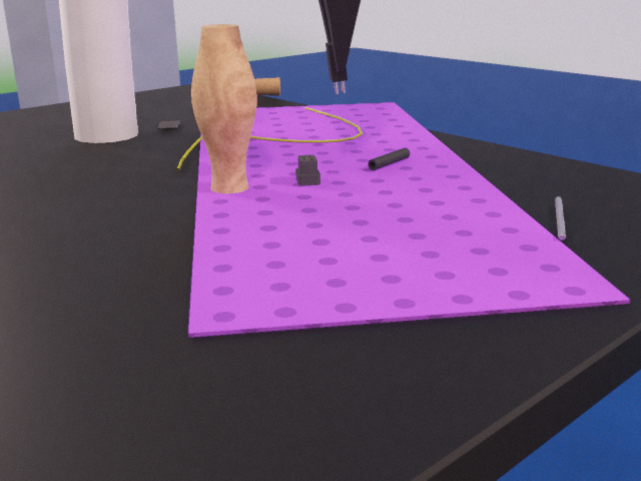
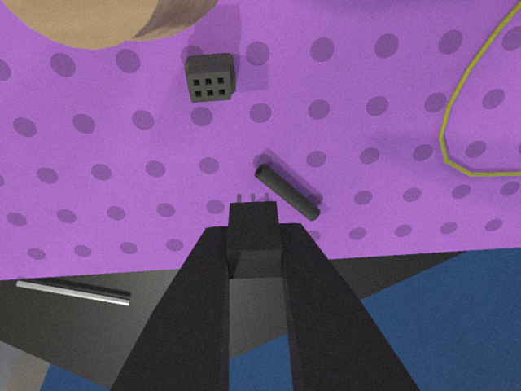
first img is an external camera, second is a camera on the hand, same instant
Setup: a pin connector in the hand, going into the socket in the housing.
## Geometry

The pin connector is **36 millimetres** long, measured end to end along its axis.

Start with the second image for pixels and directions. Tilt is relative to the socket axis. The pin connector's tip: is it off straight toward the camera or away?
Away, by 7°.
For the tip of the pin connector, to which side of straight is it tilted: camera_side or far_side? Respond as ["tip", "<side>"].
["tip", "far_side"]
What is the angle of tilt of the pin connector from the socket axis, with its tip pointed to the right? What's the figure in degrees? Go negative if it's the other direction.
1
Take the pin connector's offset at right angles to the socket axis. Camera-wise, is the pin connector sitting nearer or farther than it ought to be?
farther
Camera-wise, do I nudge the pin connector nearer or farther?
nearer
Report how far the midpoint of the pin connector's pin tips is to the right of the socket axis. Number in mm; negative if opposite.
18.9
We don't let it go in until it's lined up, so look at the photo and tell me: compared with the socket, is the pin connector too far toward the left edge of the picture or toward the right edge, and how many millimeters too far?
Toward the right edge, 18.9 mm
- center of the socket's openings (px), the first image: (307, 157)
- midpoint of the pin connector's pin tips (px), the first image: (340, 92)
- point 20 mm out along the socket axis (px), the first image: (307, 131)
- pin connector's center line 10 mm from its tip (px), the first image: (338, 78)
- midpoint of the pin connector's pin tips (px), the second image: (253, 200)
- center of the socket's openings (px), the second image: (209, 87)
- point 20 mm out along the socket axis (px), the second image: (206, 108)
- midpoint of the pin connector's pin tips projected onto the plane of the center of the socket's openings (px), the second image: (250, 141)
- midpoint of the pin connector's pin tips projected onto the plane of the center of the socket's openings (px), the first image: (340, 150)
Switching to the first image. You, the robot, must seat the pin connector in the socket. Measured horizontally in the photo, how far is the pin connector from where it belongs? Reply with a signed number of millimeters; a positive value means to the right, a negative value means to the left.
+24.6 mm
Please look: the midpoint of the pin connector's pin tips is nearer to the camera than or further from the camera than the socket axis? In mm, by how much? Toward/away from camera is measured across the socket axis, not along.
further, 19.3 mm
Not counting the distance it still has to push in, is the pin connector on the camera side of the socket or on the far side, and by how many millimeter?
On the far side, 19.3 mm.
